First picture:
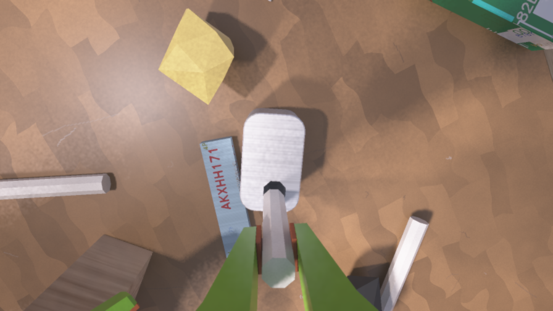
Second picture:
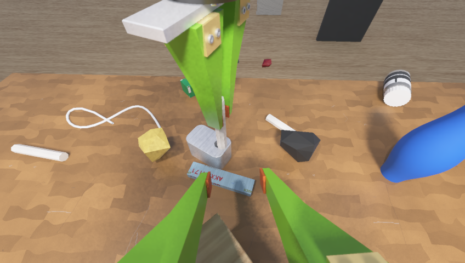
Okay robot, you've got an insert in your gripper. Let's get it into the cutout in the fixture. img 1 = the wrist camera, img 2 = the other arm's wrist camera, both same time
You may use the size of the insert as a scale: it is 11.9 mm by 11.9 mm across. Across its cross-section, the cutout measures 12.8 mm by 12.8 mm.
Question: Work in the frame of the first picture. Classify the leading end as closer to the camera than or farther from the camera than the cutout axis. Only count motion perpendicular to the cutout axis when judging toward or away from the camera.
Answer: farther
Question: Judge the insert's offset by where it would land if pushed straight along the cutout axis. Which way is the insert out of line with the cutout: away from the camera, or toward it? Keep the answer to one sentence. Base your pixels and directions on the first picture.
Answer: It is out of line away from the camera.
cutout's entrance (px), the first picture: (274, 191)
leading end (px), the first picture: (273, 199)
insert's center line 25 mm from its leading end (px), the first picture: (274, 215)
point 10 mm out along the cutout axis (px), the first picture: (274, 197)
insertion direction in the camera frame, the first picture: [-0.03, -0.22, 0.97]
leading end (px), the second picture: (222, 145)
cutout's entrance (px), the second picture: (219, 143)
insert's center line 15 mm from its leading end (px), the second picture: (221, 138)
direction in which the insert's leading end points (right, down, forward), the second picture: [0.00, 0.61, 0.79]
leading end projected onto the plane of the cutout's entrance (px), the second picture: (222, 145)
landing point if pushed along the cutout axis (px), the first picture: (273, 199)
